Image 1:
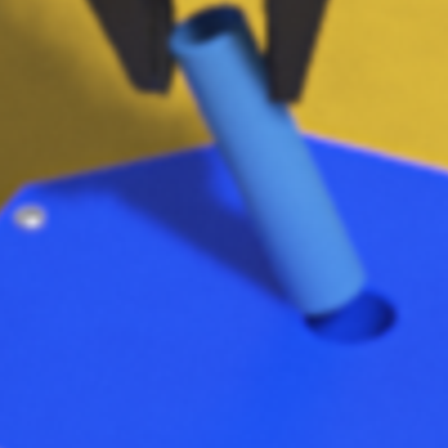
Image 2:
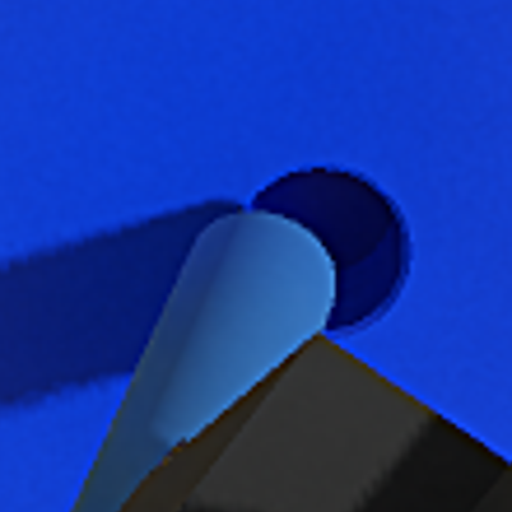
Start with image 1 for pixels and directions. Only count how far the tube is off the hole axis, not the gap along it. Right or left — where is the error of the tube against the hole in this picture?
Left
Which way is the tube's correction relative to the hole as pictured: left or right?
Right
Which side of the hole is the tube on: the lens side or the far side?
the far side
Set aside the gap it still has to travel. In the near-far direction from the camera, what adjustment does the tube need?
Move it nearer the camera.
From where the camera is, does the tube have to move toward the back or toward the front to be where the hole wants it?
front
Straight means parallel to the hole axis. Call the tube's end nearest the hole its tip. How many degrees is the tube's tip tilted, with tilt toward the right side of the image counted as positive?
20.3°
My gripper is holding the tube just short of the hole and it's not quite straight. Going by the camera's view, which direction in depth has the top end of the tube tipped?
Away from the camera
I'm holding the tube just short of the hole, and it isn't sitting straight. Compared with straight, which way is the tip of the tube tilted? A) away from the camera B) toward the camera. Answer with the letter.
B
